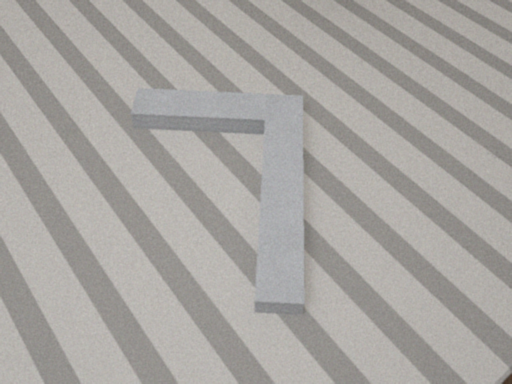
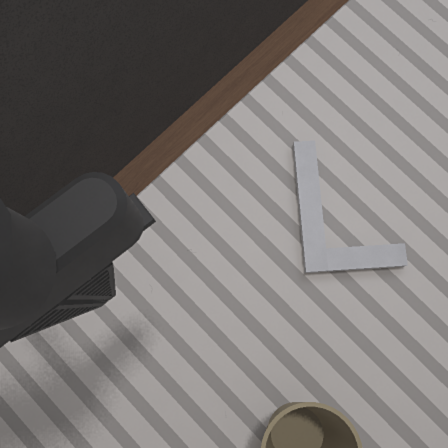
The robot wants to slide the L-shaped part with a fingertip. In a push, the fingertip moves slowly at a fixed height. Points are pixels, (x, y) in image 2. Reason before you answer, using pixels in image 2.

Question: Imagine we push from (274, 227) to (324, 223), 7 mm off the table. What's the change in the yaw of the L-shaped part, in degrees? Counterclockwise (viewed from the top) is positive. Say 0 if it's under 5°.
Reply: Center of mass: (329, 224)
Looking along the push, its line passes 1 mm left of the center of mass.
That leaves almost no lever to turn it.
Answer: 0
